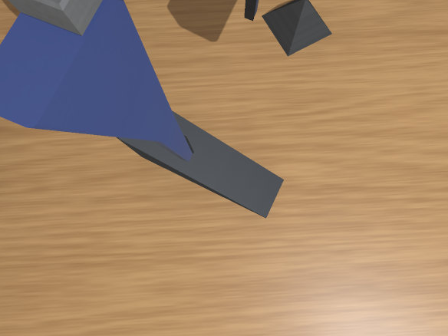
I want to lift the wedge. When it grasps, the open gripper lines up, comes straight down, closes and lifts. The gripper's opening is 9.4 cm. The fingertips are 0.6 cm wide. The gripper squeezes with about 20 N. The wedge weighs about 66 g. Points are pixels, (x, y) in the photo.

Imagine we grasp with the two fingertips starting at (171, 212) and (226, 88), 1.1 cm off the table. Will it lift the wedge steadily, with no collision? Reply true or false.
true
